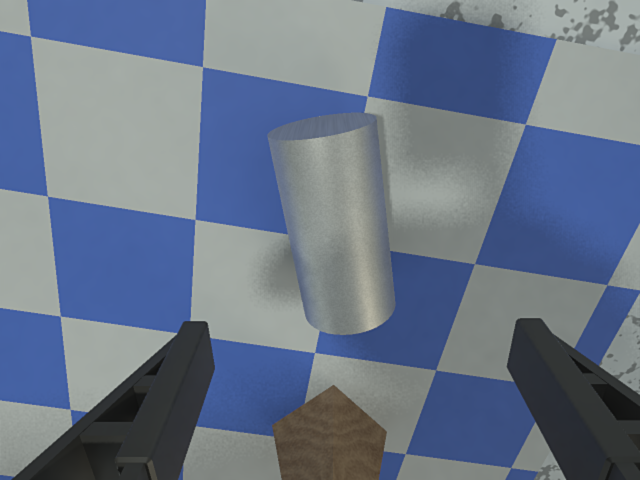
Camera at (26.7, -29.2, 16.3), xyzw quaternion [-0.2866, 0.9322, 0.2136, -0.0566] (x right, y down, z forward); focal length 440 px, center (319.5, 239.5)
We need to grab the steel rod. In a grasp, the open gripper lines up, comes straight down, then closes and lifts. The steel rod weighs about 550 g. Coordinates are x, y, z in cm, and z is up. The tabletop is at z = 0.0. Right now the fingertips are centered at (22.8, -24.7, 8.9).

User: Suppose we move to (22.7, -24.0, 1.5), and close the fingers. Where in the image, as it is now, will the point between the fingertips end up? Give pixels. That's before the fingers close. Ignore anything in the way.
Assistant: (339, 229)

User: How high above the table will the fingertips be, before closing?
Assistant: 1.5 cm

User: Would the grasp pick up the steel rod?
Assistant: Yes.

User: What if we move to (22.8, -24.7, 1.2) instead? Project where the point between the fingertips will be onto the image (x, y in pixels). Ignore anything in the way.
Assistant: (345, 210)

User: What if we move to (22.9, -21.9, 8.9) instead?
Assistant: (286, 423)
